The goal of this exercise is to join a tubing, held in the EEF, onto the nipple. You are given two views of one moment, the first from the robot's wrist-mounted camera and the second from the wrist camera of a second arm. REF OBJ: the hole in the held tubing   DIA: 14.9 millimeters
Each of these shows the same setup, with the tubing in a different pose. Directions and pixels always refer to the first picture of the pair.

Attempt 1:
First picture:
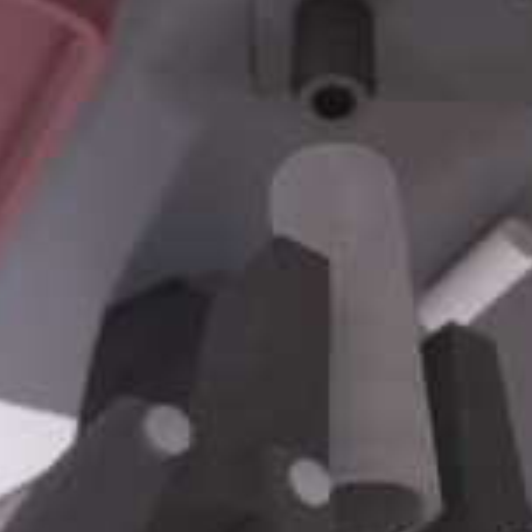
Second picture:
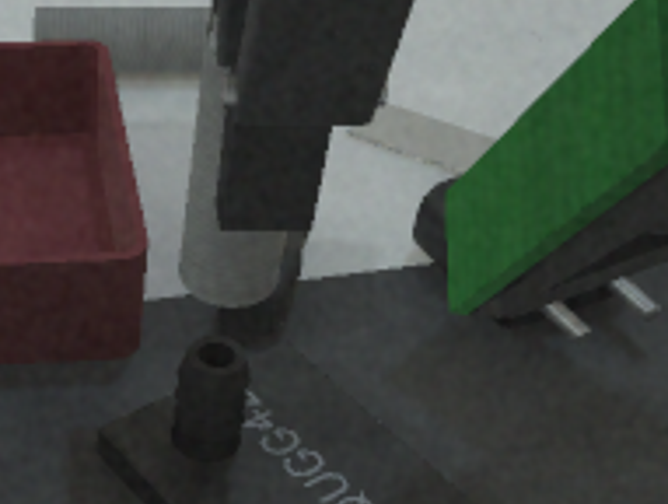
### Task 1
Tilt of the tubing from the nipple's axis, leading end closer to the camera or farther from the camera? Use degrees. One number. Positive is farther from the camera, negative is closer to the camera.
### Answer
-2

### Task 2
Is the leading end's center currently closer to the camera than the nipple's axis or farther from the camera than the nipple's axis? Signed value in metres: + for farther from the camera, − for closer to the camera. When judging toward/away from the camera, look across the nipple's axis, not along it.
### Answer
0.000
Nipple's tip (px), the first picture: (333, 102)
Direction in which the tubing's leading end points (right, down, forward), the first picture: [-0.07, -0.72, 0.69]
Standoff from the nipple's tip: 0.020 m

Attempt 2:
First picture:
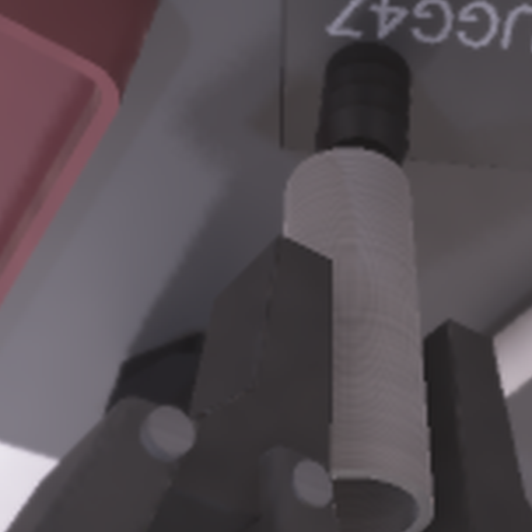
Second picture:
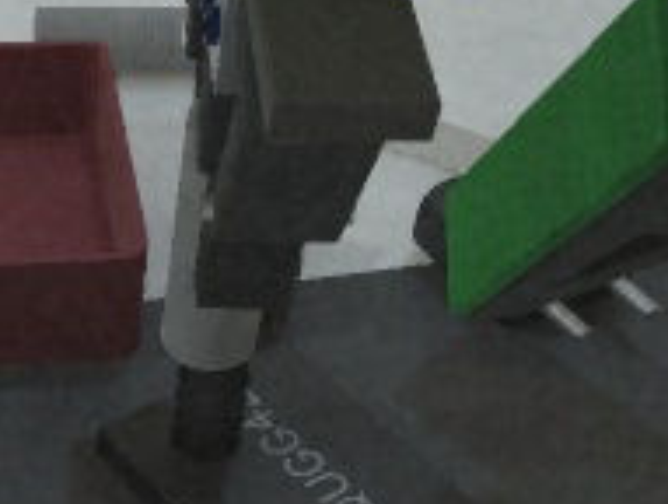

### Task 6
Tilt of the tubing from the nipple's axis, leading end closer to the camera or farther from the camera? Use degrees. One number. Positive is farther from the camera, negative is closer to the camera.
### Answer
-2

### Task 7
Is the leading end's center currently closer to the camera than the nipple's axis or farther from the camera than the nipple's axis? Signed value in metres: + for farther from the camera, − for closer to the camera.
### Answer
0.002
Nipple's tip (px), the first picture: (359, 167)
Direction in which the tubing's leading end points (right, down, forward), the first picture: [-0.01, -0.70, 0.71]
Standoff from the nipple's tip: 0.004 m

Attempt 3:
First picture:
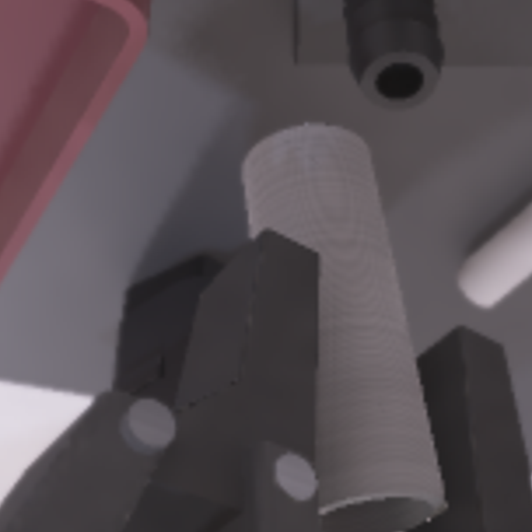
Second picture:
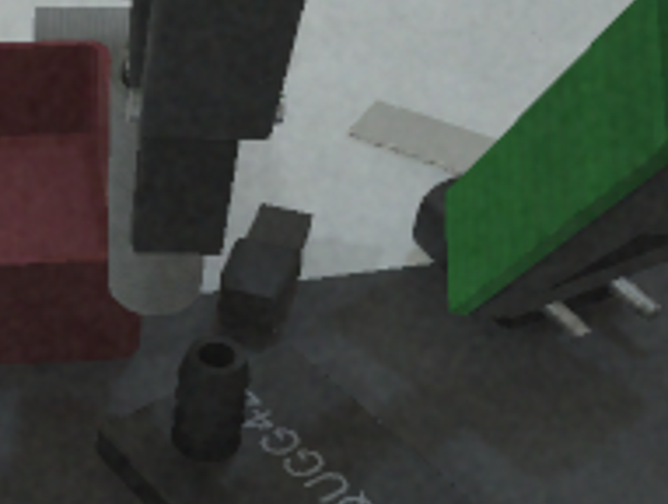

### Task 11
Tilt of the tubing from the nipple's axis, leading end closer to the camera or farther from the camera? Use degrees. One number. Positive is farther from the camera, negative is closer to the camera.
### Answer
-8

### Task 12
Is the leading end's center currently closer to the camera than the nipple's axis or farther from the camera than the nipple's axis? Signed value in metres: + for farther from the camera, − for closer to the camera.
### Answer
0.004
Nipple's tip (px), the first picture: (399, 81)
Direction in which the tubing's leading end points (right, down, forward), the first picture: [-0.17, -0.82, 0.55]
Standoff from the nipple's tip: 0.011 m
